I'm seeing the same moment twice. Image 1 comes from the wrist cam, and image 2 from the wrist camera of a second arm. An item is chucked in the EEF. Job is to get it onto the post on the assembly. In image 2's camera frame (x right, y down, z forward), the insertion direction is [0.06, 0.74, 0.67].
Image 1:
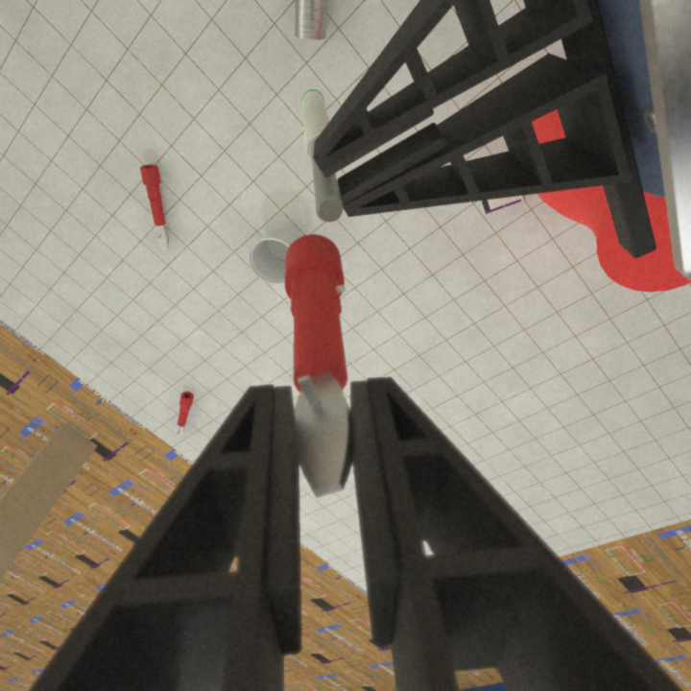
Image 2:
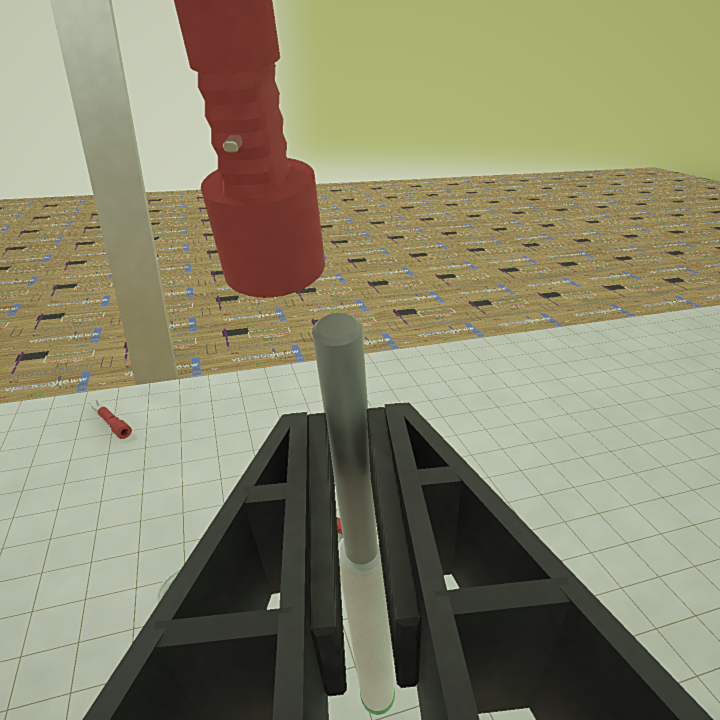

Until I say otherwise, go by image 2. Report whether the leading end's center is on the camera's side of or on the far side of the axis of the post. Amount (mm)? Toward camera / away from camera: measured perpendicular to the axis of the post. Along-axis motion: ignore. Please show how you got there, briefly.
Image 2: leading end at (275, 269), post at (336, 325)
Image 1: leading end at (313, 259), post at (329, 210)
Let g be the gap along the axis, d the offset away from image 2's camera, and s the offset to the right in image 2
s ≈ -6.2 mm
In image 2 it looks 7.6 mm out along the axis: 0.79 g + 0.62 d + 0.04 s = 7.6
In image 1 it looks -5.4 mm across the axis (right is positive): -0.89 d - 0.45 s = -5.4
Solving: g = 2.7 mm, d = 9.2 mm
Answer: Far side, 9.2 mm
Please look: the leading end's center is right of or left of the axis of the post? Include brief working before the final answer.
Leading end at (275, 269), post at (336, 325)
Gap along the axis ≈ 2.8 mm
Pushed straight on, it lands at (278, 288)
Its miss has a component of 51.4 px left
Scale that way ≈ 8.26 px/mm
Offset = 51.4 / 8.26 = 6.2 mm
Answer: Left
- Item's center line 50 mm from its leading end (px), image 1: (322, 407)
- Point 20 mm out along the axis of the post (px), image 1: (335, 248)
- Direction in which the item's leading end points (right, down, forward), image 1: [-0.08, -0.57, 0.82]
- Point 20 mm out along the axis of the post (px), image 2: (317, 152)
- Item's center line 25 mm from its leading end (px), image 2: (231, 39)
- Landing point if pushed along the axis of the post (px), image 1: (312, 254)
